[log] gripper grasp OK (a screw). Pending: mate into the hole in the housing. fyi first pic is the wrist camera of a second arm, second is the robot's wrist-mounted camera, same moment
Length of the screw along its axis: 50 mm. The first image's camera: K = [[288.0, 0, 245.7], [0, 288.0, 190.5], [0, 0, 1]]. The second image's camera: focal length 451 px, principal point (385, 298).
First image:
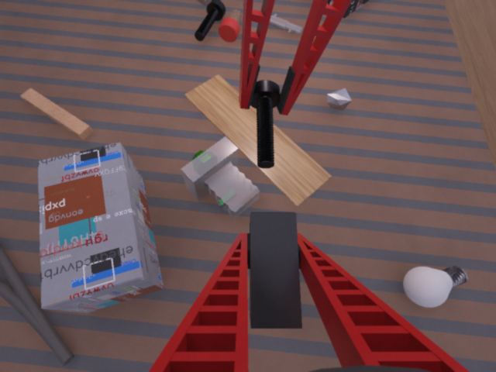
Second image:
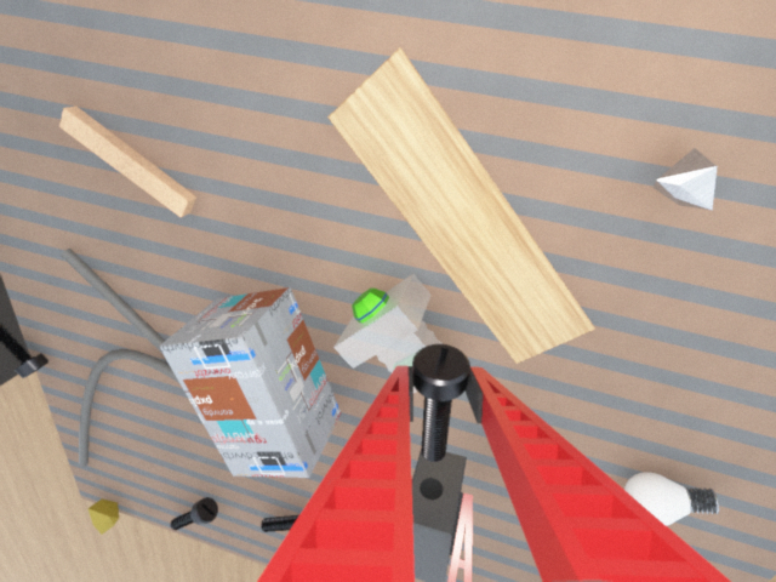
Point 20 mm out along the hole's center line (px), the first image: (266, 183)
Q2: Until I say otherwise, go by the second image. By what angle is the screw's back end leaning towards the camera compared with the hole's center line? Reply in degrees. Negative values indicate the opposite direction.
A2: 0
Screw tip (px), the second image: (433, 451)
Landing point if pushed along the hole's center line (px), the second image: (430, 492)
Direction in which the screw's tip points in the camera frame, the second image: [0.01, 0.80, 0.61]
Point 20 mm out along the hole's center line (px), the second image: (433, 462)
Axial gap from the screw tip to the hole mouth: 29.9 mm
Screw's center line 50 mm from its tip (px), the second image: (441, 361)
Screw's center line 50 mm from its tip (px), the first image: (264, 89)
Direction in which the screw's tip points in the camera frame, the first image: [0.00, 0.95, -0.30]
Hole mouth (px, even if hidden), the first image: (267, 219)
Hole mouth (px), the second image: (431, 488)
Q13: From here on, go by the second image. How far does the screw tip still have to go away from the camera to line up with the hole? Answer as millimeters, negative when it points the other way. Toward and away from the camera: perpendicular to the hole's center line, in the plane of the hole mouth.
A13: +1.8
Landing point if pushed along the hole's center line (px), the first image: (267, 218)
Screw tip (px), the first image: (265, 165)
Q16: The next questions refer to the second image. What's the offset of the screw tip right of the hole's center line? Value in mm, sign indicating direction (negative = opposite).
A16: -0.5
